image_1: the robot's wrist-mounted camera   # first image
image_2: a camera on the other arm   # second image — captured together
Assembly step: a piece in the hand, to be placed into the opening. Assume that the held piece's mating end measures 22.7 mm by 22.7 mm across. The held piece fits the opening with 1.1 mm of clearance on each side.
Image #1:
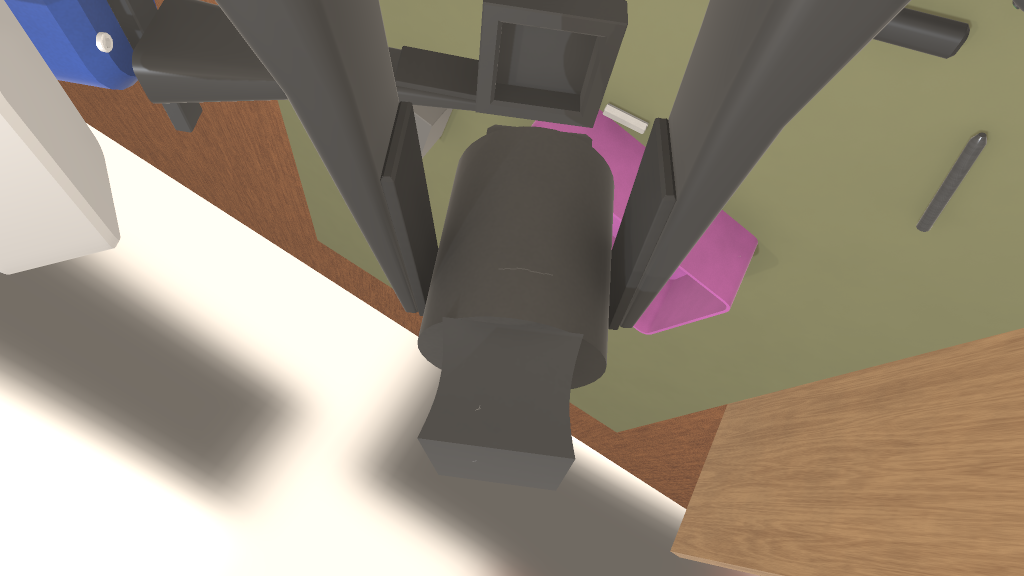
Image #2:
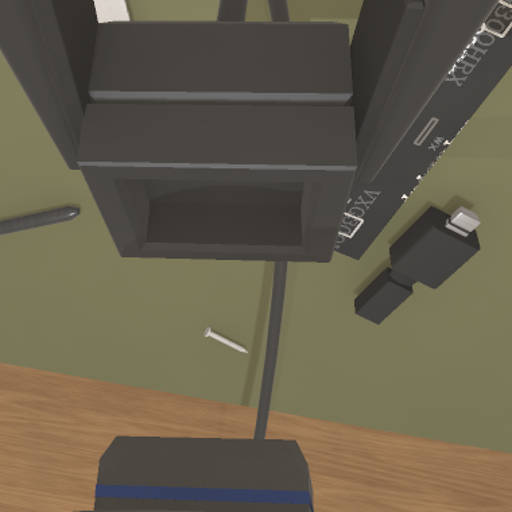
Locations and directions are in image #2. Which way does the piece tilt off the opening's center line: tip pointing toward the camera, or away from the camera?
away
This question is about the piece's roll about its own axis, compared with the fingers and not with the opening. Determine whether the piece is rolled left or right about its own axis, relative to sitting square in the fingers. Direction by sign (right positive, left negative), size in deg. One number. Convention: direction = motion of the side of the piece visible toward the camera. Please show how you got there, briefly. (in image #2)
Across its tip, its midline runs from [136, 451] to [299, 455]
Square in the fingers, that would run from [136, 451] to [299, 455]
So it's rolled about 0°
So: 0
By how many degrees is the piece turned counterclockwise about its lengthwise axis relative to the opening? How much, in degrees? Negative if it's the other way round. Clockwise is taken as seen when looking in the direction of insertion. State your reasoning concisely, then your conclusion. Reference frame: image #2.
Across its tip, its midline runs from [136, 451] to [299, 455]
Matched to the opening, that would run from [135, 449] to [299, 456]
So it's rolled about 5° counterclockwise
So: 5
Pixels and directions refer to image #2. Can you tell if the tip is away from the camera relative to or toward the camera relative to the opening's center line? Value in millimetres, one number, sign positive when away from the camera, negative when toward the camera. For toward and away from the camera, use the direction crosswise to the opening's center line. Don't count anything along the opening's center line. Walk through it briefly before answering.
Image #2: tip at [216, 453], opening at [220, 220]
Image #1: tip at [537, 160], opening at [544, 73]
Let g be the gap along the axis, d the offset away from image #2's camera, and s the offset to the right in image #2
s ≈ 0.6 mm
In image #2 it looks 28.2 mm out along the axis: 0.93 g + 0.38 d = 28.2
In image #1 it looks -0.2 mm across the axis (right is positive): 0.99 d + 0.16 s = -0.2
Solving: g = 30.4 mm, d = -0.3 mm
So: -0.3
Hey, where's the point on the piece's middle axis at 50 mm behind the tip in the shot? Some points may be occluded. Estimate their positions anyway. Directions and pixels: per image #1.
[511, 358]
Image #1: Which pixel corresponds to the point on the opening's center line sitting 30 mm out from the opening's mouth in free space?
[538, 160]
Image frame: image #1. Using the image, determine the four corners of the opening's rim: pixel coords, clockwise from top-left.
[501, 24], [602, 39], [579, 114], [493, 102]
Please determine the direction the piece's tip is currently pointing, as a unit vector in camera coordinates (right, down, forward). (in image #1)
[0.12, -0.87, 0.48]
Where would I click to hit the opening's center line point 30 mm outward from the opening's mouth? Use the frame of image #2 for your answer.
[211, 448]
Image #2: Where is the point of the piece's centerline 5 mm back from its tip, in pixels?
[214, 498]
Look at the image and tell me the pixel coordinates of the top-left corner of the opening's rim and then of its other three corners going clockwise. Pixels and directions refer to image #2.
[121, 182], [313, 185], [302, 252], [145, 248]
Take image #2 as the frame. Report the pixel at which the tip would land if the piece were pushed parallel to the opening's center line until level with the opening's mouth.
[224, 219]
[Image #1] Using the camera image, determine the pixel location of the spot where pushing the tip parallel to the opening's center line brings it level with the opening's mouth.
[543, 71]
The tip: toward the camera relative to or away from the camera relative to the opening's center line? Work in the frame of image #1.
toward
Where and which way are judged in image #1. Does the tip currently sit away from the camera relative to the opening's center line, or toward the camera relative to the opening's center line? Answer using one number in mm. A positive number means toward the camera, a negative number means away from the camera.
0.7
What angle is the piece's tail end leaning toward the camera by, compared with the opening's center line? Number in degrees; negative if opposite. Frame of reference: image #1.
1
